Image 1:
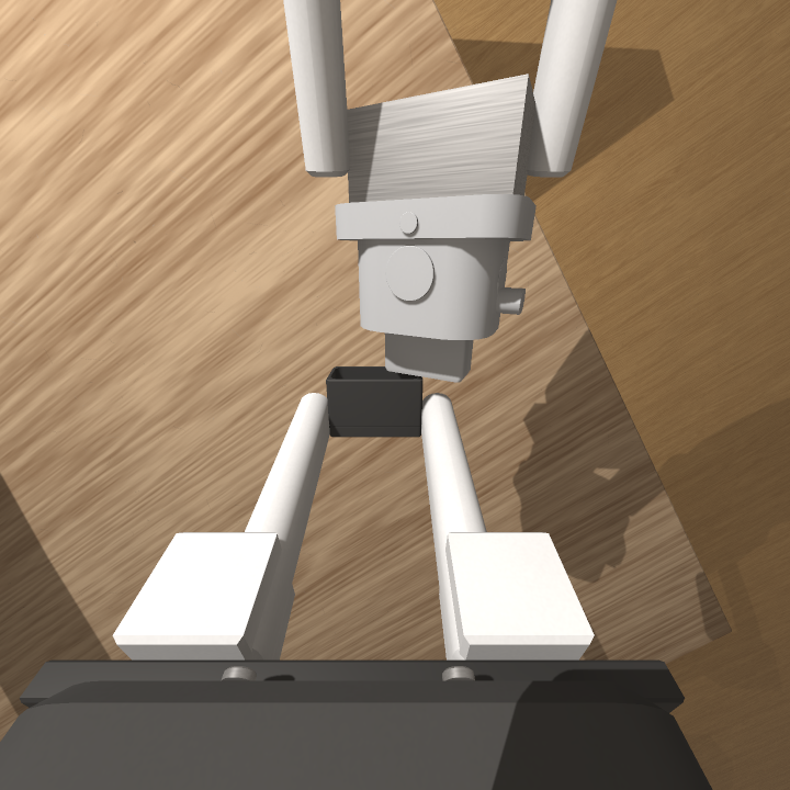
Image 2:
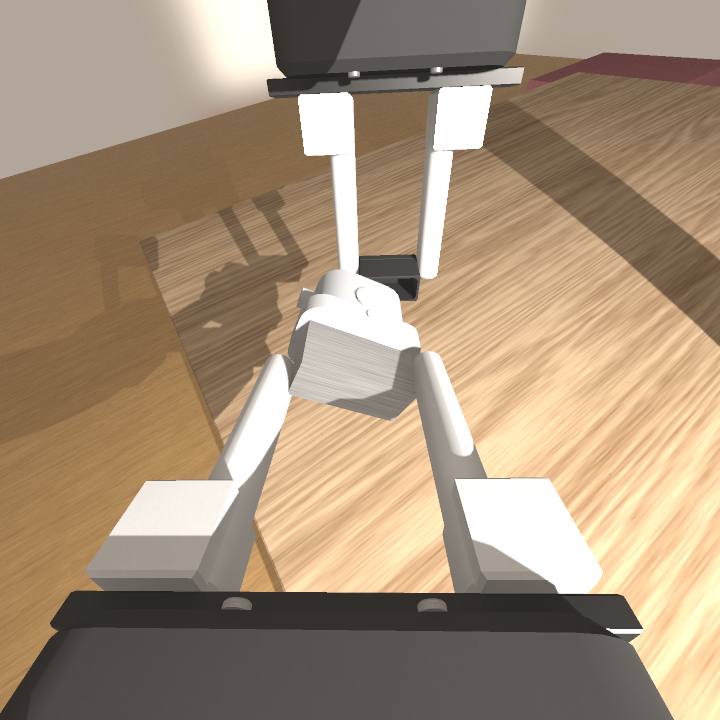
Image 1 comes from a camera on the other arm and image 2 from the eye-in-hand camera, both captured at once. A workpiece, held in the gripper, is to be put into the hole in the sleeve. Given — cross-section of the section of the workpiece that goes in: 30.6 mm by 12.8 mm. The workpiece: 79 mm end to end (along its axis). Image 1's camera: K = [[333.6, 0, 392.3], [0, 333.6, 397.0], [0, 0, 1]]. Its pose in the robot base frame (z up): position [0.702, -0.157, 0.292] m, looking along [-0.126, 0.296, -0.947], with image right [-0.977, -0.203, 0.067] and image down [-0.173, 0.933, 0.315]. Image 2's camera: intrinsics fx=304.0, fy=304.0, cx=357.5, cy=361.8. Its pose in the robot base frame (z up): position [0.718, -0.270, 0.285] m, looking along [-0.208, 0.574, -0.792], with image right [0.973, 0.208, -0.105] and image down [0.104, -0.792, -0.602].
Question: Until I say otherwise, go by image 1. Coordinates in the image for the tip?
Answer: (426, 371)
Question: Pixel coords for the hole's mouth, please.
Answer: (375, 372)
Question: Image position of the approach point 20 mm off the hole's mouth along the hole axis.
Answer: (374, 321)
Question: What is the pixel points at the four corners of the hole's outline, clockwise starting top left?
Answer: (336, 367), (416, 367), (419, 378), (329, 378)
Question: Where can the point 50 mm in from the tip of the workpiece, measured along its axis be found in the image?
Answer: (434, 224)
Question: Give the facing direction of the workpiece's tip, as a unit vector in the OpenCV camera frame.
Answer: [0.00, 0.91, 0.40]
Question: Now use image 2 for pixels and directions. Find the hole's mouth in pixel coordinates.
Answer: (388, 289)
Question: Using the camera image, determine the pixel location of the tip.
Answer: (355, 287)
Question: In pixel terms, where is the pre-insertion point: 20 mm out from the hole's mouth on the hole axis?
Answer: (391, 311)
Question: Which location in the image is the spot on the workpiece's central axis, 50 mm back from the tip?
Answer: (353, 346)
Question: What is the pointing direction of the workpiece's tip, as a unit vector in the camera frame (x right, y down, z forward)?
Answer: [0.01, -0.74, 0.68]
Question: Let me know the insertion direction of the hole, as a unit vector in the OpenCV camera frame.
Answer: [0.01, -0.77, 0.64]
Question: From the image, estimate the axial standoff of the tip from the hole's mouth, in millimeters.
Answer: 1.6 mm
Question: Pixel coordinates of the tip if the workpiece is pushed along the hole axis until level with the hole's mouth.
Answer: (355, 285)
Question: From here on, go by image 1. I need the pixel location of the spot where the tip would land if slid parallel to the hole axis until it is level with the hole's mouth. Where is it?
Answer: (426, 375)
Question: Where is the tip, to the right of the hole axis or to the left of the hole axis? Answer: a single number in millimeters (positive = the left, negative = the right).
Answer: -19.9
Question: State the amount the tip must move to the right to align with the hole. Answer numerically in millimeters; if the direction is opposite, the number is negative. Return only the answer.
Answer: -19.9
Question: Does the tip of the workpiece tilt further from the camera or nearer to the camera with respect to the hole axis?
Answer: further
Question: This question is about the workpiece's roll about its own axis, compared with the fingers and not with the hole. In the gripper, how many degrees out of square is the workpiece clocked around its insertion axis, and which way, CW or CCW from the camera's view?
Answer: 26° CW
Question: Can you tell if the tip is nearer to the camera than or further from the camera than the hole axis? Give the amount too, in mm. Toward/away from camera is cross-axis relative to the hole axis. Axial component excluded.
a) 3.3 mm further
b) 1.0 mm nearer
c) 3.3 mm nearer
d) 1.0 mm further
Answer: c
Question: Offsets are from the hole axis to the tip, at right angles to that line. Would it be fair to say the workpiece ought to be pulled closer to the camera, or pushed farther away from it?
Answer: pushed
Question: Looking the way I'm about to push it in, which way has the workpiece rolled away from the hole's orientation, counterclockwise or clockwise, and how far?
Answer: Clockwise, 26°.
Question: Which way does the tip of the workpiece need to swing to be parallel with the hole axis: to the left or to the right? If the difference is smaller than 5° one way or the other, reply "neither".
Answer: neither
